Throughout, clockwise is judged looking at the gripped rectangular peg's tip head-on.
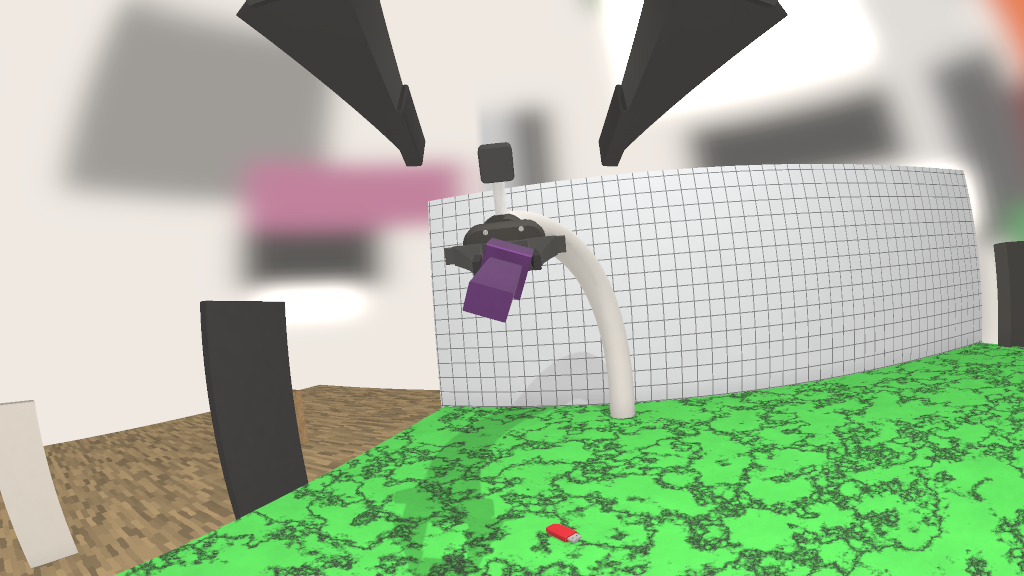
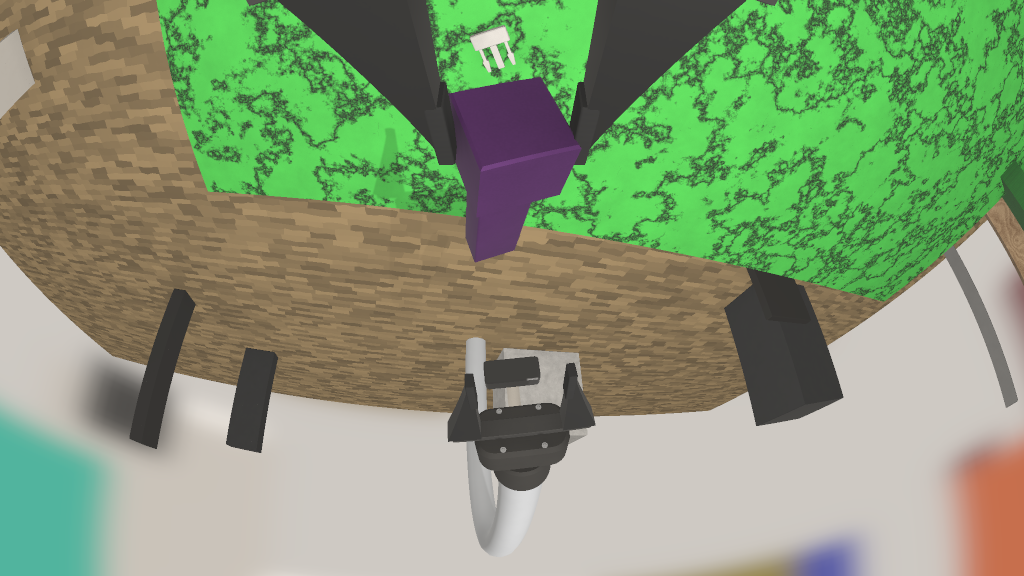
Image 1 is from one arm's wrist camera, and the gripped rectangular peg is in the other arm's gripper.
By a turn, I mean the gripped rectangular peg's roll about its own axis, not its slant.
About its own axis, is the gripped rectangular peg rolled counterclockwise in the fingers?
No
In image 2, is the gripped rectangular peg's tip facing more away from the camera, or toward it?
Away
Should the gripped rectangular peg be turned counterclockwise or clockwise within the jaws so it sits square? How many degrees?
Counterclockwise, 21°
